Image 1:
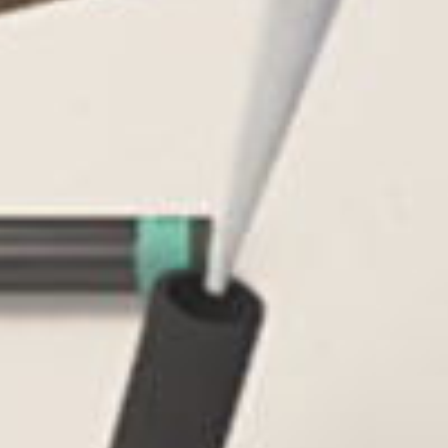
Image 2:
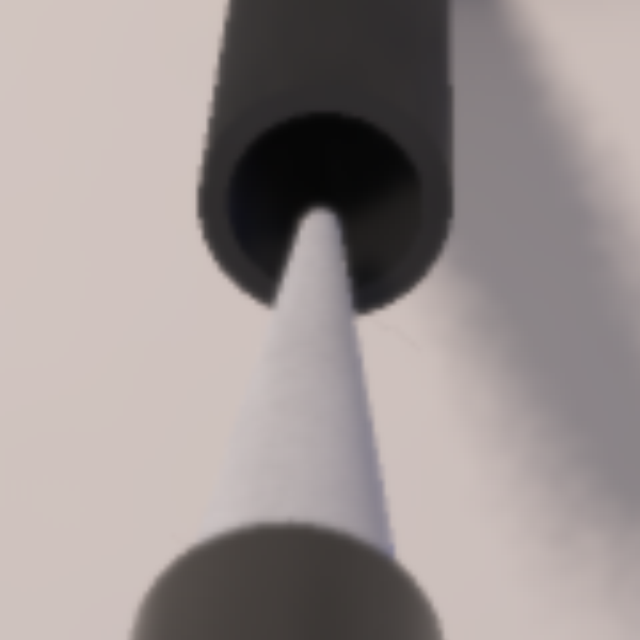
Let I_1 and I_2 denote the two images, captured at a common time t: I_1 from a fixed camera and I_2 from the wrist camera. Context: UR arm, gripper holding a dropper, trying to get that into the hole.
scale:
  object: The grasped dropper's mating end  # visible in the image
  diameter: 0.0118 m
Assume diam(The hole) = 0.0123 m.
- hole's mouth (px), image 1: (210, 298)
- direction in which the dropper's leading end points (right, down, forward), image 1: [-0.28, 0.87, 0.41]
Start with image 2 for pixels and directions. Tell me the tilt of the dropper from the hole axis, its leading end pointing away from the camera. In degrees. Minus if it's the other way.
0
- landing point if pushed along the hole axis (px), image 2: (321, 214)
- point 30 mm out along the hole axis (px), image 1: (265, 107)
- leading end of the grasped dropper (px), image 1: (215, 287)
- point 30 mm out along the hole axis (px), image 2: (309, 415)
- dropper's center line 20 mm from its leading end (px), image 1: (252, 161)
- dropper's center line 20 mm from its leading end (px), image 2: (309, 366)
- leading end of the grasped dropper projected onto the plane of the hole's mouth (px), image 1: (211, 301)
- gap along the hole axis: 2.3 mm
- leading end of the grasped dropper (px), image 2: (320, 228)
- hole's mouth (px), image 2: (325, 203)
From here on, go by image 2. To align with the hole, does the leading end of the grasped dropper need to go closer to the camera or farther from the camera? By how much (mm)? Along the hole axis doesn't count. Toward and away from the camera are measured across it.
0.7 mm closer
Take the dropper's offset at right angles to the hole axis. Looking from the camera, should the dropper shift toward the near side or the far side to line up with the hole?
Near side
